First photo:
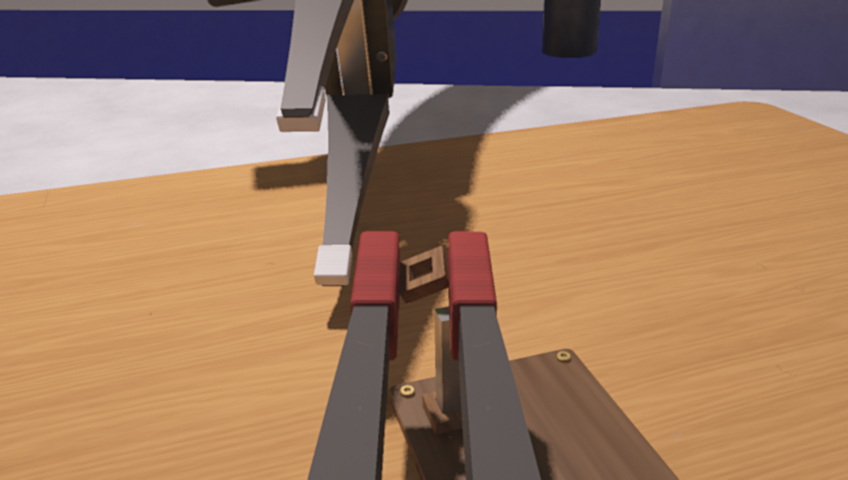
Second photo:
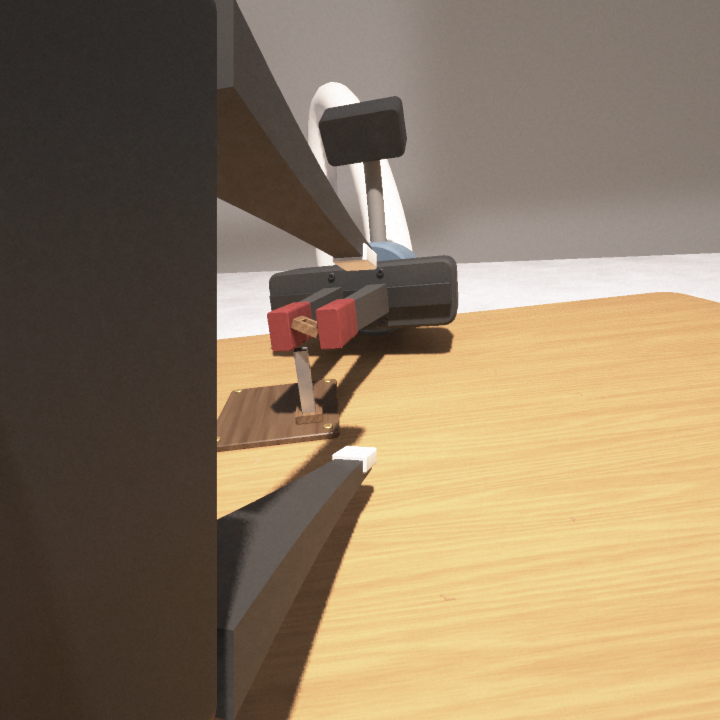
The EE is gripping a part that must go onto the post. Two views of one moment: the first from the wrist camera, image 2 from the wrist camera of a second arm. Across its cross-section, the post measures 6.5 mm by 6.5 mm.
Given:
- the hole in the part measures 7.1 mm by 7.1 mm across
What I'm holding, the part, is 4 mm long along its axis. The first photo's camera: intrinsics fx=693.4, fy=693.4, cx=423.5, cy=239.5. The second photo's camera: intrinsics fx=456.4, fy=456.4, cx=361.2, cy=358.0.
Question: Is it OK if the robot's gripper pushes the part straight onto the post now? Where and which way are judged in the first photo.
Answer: Not yet. Tilt the part's top 24° right and 8° away from the camera, pivoting on its leading end. Turn it 17° counterclockwise, as seen from its top. Shift the part 5.7 mm right and 1.5 mm toward the camera. Then slide it straight on.
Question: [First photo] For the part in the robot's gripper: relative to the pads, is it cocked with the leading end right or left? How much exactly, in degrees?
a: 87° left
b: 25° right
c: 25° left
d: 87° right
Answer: b
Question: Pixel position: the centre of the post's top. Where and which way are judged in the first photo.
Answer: (448, 312)
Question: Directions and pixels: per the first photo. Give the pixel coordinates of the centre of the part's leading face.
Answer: (427, 280)
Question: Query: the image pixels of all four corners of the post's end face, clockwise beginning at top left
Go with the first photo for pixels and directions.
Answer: (434, 308), (455, 304), (463, 316), (441, 321)
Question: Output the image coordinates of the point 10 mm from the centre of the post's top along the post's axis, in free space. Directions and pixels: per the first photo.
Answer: (448, 282)
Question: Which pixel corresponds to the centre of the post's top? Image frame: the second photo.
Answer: (300, 349)
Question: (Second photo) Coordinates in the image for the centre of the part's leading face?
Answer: (307, 331)
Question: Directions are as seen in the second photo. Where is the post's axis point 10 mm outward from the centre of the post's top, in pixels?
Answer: (297, 329)
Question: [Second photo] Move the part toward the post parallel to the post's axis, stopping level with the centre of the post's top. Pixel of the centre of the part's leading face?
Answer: (310, 350)
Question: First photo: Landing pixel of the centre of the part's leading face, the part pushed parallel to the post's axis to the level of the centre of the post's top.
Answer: (428, 310)
